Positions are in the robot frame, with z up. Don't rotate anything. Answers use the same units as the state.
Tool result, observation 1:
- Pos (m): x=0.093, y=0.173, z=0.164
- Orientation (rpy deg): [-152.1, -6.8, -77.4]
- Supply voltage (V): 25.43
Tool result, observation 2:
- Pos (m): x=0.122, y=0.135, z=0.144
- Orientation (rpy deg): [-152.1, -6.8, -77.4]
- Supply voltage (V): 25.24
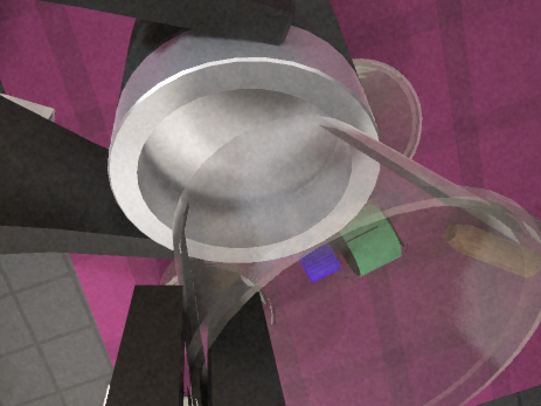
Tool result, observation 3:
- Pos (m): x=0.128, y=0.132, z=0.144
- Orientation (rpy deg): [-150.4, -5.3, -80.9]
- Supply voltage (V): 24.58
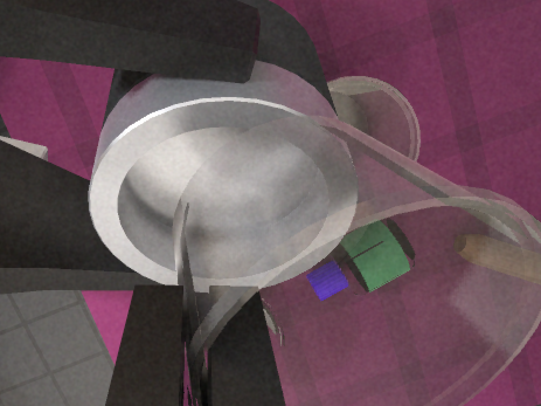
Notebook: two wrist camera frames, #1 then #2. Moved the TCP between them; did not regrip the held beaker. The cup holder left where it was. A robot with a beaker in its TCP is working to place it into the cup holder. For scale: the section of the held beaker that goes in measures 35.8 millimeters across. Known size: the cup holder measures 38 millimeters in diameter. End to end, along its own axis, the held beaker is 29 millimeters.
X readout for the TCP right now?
0.128
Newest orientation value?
[-150.4, -5.3, -80.9]
